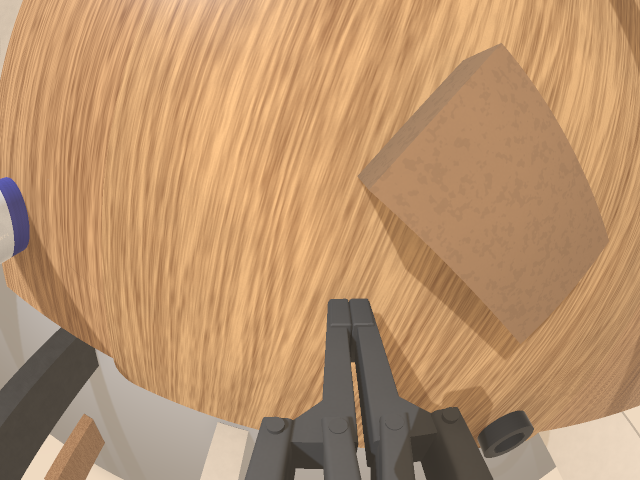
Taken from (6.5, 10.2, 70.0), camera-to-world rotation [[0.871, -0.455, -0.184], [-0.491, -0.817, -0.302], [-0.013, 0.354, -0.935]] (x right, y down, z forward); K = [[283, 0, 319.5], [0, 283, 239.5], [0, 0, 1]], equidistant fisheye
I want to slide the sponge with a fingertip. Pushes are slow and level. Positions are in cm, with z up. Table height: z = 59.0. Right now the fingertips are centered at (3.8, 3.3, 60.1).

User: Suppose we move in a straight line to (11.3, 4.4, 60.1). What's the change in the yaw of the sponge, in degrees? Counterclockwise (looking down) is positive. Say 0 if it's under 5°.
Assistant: 0

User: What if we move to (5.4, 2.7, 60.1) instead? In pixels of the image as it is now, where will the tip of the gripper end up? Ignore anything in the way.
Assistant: (387, 313)

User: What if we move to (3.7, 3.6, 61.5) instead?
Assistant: (345, 334)

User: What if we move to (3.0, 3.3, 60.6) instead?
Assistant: (332, 332)

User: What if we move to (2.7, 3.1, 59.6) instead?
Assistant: (328, 325)
